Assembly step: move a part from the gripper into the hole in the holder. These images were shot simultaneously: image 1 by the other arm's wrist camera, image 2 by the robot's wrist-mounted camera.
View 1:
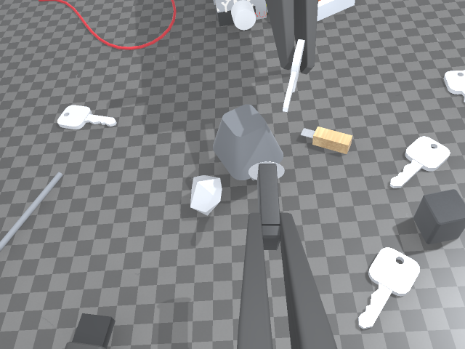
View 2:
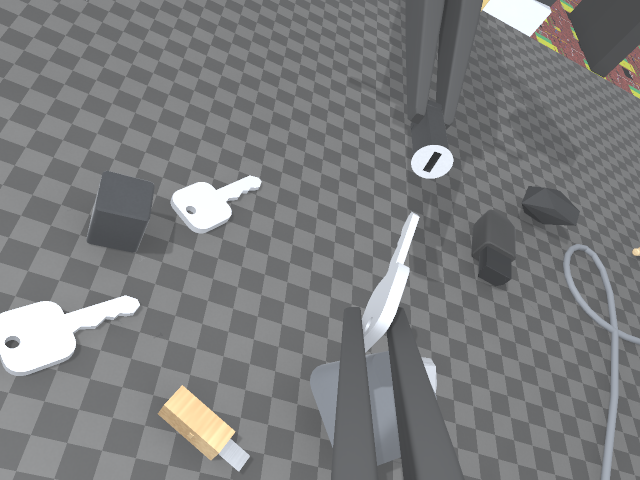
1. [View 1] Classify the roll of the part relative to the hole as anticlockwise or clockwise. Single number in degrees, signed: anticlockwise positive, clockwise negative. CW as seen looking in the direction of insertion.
1
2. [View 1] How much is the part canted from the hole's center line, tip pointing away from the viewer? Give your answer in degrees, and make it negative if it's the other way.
-12
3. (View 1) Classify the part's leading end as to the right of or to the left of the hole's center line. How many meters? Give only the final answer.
0.0090 m right
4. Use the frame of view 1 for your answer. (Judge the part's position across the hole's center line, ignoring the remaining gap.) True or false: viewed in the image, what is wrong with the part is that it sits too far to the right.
True
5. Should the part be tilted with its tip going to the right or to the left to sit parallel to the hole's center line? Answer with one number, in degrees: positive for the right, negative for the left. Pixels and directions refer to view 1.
12
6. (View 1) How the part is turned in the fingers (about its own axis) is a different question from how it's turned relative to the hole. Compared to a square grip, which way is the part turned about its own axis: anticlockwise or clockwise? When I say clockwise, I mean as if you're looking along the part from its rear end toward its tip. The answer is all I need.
clockwise
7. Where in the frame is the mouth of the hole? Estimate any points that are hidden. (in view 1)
[266, 171]
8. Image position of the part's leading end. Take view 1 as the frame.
[285, 109]
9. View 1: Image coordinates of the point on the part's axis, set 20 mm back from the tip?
[292, 81]
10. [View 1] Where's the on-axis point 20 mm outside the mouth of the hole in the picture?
[264, 129]
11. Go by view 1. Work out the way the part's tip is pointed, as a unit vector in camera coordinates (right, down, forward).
[-0.24, 0.72, -0.66]
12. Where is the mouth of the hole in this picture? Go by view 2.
[432, 162]
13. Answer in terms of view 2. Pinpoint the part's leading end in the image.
[413, 215]
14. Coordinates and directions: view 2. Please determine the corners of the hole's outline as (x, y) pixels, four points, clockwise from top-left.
[434, 151], [442, 153], [429, 172], [422, 170]
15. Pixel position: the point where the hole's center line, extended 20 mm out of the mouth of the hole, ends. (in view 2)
[437, 202]
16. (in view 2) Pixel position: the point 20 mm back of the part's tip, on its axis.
[394, 268]
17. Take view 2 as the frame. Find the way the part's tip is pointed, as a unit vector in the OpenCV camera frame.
[0.34, -0.72, 0.61]
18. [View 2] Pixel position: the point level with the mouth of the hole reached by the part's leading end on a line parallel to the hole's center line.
[407, 152]
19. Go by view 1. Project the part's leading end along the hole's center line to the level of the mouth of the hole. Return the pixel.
[290, 171]
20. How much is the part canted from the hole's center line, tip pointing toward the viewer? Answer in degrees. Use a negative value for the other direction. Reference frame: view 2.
1
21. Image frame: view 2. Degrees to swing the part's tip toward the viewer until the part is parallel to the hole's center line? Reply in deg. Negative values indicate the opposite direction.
-1
